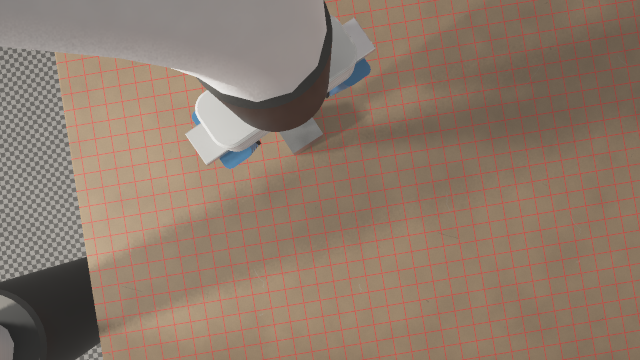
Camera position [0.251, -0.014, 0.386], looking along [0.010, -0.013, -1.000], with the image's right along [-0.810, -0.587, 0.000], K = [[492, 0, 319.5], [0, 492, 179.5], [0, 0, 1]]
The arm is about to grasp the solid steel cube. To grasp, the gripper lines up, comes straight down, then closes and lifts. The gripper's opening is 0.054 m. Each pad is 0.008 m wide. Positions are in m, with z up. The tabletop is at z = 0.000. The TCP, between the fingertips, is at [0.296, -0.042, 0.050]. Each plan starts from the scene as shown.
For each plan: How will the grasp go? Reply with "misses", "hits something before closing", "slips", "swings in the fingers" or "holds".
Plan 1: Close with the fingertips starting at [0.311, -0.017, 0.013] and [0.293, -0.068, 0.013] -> holds
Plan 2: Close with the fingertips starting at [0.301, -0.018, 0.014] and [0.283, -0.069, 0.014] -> holds
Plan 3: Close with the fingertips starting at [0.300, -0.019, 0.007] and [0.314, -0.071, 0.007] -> slips
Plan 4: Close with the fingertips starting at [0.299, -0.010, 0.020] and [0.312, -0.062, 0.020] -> slips
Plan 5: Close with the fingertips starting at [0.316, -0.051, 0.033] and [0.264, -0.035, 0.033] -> misses
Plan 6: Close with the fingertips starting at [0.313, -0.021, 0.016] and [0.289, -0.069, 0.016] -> holds
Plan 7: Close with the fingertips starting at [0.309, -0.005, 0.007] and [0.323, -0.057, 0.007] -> misses
